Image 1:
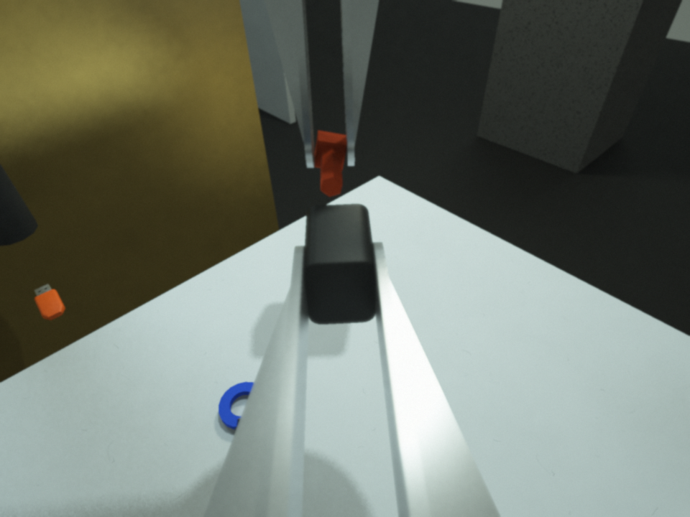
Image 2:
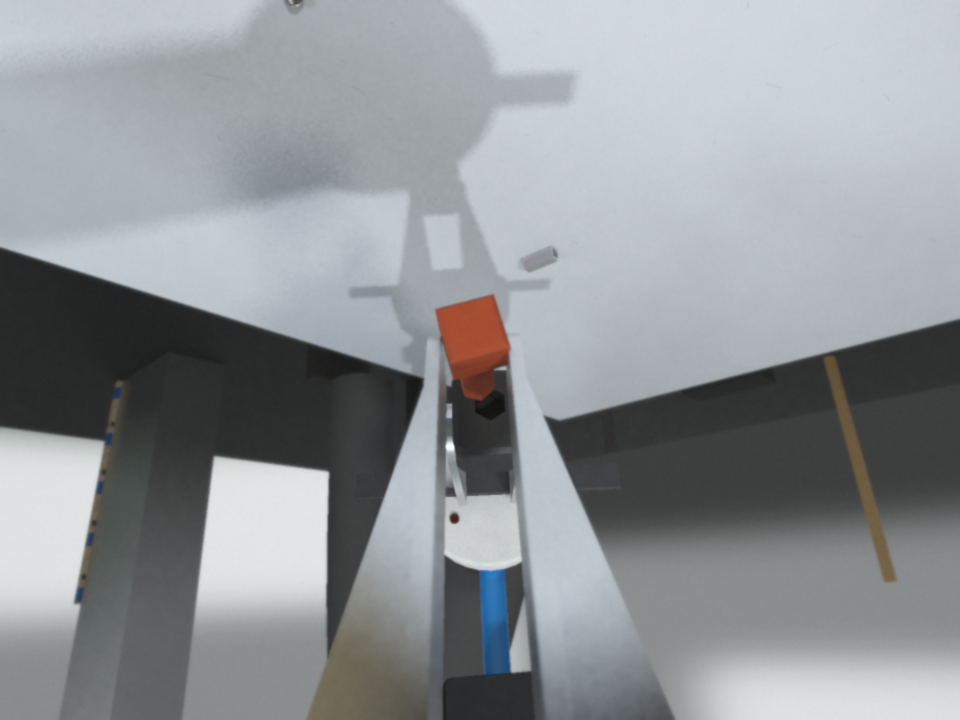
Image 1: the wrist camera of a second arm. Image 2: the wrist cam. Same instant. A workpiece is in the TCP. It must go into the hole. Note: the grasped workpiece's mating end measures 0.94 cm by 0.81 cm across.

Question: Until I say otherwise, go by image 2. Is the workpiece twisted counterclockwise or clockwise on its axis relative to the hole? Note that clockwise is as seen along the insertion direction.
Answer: counterclockwise

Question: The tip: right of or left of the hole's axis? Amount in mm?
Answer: 3.4 mm left

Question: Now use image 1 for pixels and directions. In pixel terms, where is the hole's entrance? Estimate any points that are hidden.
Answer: (342, 237)

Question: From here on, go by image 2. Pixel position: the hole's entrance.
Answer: (489, 403)

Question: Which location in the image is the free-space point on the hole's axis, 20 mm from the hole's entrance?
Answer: (489, 382)

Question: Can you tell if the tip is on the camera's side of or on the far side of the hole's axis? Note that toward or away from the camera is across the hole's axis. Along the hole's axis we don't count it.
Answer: camera's side

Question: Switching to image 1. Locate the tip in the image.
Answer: (331, 188)

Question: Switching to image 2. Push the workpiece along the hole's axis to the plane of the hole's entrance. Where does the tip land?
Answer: (479, 414)

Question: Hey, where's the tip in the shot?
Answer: (477, 385)

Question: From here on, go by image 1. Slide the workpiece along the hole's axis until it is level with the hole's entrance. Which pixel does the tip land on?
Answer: (332, 230)

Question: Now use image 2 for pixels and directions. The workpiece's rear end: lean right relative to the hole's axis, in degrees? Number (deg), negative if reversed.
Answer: -1

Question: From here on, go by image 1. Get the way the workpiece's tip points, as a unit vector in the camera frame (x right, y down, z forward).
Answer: [0.04, 0.66, -0.75]

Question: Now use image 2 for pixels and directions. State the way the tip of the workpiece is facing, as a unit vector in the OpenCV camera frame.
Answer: [0.03, 0.37, 0.93]

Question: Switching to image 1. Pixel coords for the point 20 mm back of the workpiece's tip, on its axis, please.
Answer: (330, 163)

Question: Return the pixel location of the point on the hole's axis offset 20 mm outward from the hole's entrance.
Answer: (341, 205)

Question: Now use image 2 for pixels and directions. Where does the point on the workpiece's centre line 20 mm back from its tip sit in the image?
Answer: (474, 356)
